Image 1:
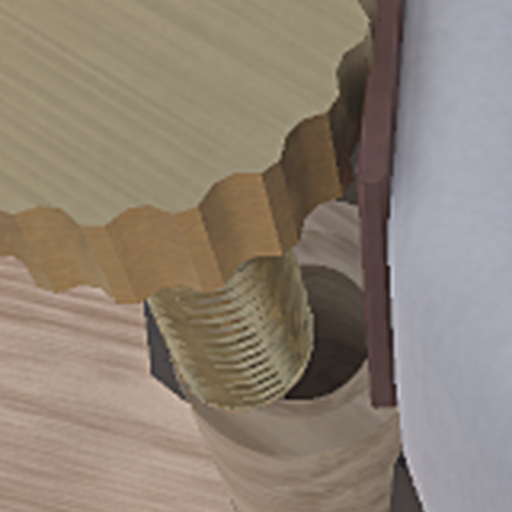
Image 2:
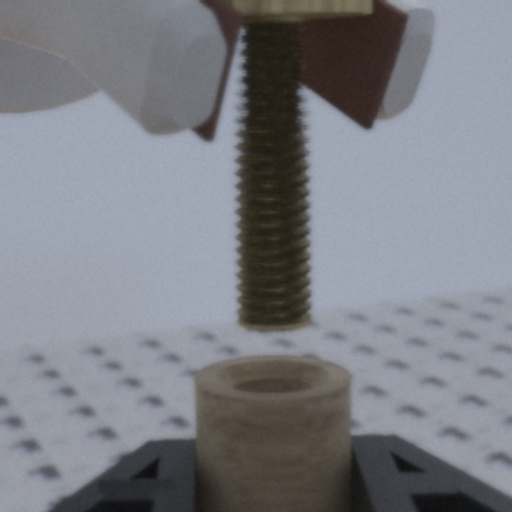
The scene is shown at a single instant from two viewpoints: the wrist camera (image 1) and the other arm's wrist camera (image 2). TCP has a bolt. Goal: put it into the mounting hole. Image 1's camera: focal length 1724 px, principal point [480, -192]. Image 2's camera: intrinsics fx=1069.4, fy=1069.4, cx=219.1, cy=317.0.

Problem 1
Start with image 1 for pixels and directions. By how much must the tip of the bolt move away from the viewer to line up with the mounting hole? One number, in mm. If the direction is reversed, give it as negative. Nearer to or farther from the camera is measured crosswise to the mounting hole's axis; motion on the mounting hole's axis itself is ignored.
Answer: +1.9
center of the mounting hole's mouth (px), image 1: [301, 321]
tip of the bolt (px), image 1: [244, 343]
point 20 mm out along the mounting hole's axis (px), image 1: [263, 171]
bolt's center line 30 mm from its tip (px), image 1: [157, 86]
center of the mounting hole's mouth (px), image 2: [272, 375]
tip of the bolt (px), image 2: [274, 323]
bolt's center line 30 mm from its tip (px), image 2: [270, 18]
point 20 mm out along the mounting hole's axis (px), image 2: [270, 173]
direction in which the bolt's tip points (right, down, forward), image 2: [0.02, 0.97, 0.23]
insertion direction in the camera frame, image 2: [0.02, 0.97, 0.23]
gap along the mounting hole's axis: 4.4 mm
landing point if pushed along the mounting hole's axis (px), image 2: [274, 364]
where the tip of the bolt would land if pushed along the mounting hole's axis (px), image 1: [253, 371]
